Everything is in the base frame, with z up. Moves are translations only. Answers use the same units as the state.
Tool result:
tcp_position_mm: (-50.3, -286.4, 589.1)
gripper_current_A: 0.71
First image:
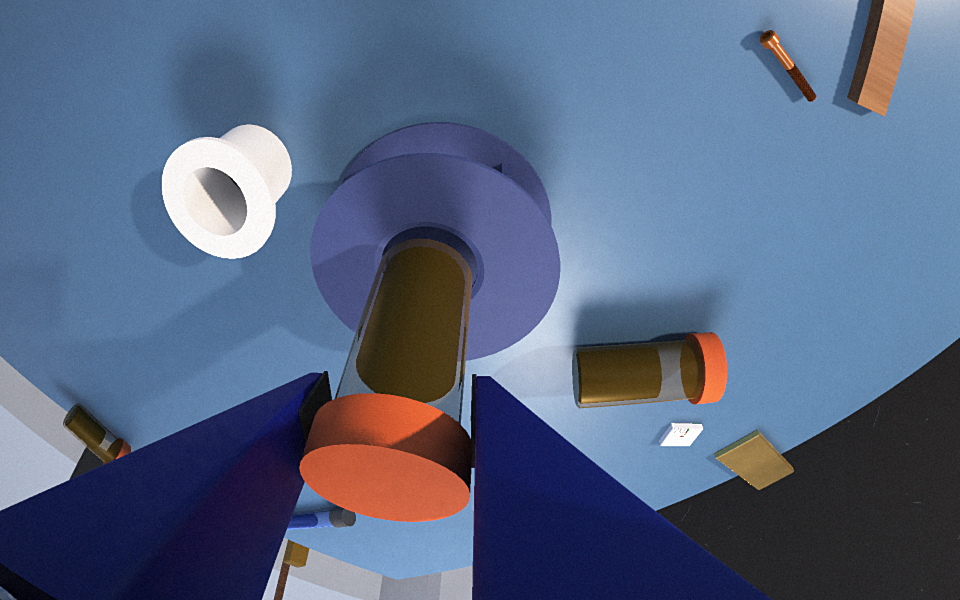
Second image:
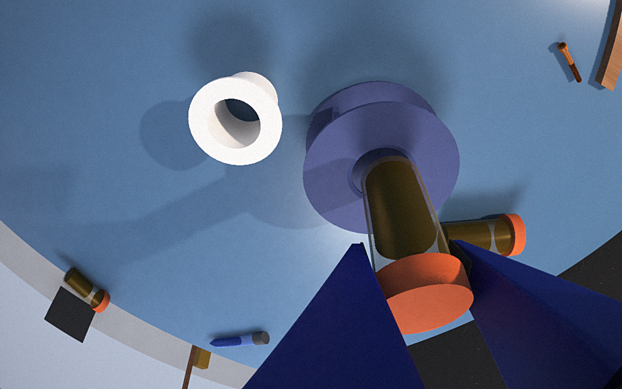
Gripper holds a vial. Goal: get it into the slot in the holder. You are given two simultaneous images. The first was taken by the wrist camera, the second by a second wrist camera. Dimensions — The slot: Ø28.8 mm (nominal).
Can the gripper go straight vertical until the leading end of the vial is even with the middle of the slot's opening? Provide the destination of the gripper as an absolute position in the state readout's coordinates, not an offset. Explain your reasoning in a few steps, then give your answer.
Now at (-50.3, -286.4, 589.1)
Move by (0.0, 0.0, -9.9)
x: -50.3 + 0.0 = -50.3
y: -286.4 + 0.0 = -286.4
z: 589.1 - 9.9 = 579.2
Final answer: (-50.3, -286.4, 579.2)

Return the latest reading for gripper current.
0.71 A
